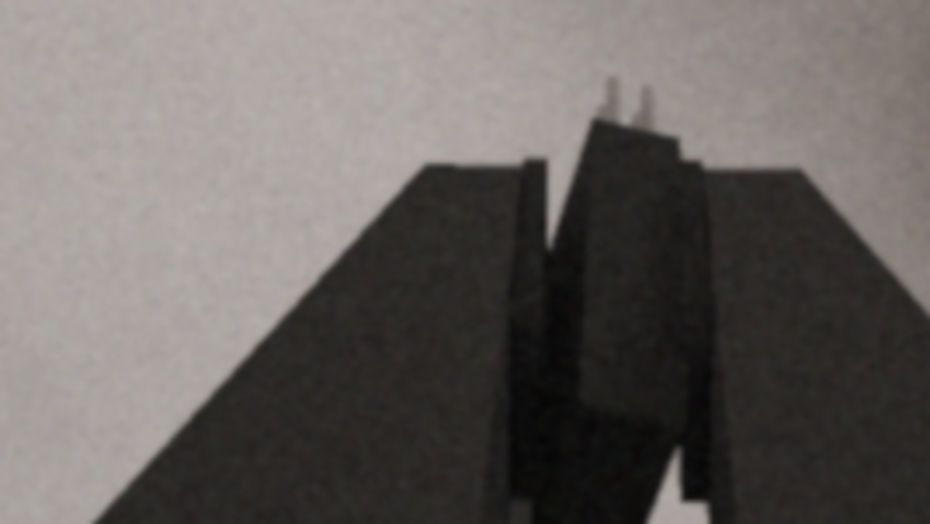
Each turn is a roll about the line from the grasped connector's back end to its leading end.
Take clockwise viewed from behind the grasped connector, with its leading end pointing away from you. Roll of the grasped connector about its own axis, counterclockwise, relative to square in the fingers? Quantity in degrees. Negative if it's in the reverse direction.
-15

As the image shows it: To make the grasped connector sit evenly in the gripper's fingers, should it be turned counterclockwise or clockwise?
counterclockwise

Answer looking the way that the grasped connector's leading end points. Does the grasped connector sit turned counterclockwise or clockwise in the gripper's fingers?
clockwise

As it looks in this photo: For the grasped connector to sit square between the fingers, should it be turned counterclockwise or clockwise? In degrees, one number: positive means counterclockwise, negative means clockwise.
15
